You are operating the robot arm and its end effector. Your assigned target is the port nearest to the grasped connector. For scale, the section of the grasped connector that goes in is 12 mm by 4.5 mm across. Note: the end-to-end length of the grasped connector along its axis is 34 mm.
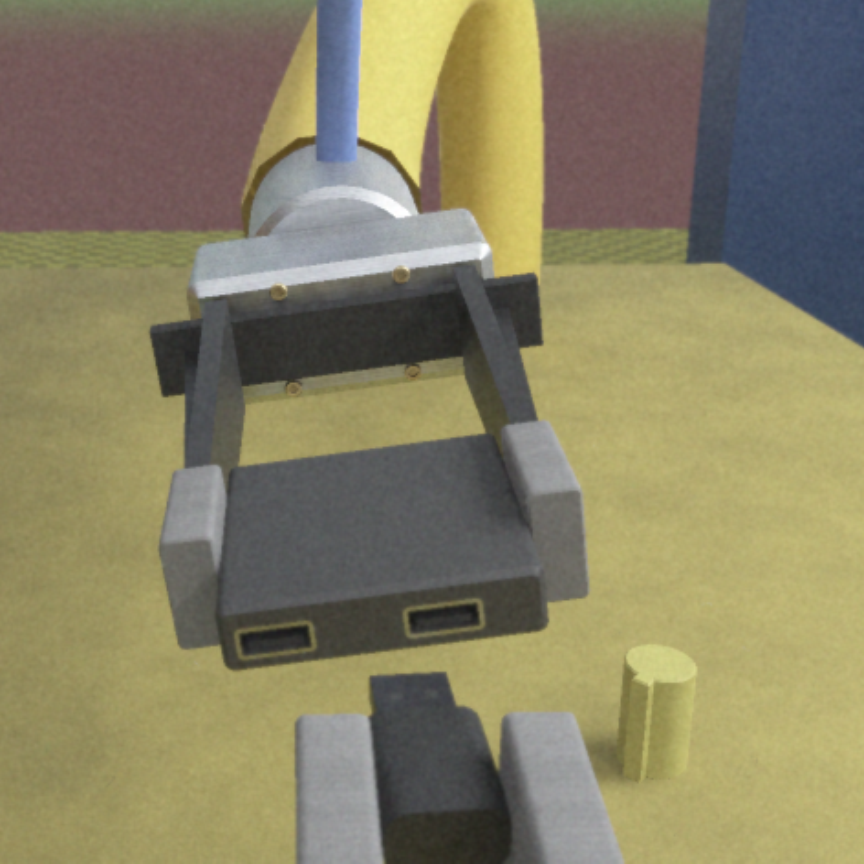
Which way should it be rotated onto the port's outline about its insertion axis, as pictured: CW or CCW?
CCW
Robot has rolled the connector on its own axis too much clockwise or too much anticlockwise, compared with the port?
clockwise
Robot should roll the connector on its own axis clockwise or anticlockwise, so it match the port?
anticlockwise
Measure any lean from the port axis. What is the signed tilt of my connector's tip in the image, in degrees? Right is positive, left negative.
-4°
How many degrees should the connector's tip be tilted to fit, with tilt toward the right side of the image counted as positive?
4°
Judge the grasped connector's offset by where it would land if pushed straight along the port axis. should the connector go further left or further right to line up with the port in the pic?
further right
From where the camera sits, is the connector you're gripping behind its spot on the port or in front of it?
In front
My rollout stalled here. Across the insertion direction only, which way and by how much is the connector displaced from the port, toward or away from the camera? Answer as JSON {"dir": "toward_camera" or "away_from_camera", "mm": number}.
{"dir": "toward_camera", "mm": 4.0}
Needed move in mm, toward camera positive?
-4.0 mm
